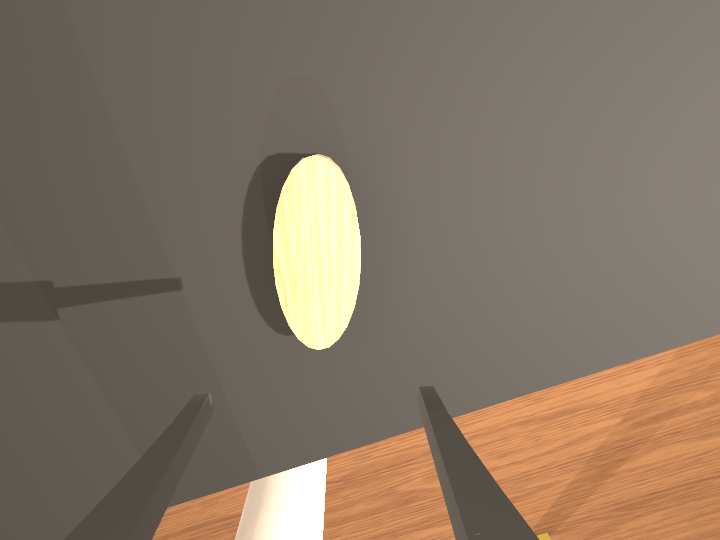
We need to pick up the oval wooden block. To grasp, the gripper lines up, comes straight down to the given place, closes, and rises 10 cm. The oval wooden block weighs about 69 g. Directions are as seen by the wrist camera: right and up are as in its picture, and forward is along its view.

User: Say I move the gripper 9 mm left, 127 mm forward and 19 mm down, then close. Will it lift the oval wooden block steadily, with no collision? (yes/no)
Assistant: no

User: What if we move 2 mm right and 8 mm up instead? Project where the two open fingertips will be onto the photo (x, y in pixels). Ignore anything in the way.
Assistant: (219, 374) and (424, 367)

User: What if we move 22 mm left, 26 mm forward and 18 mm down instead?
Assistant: (180, 424) and (347, 418)
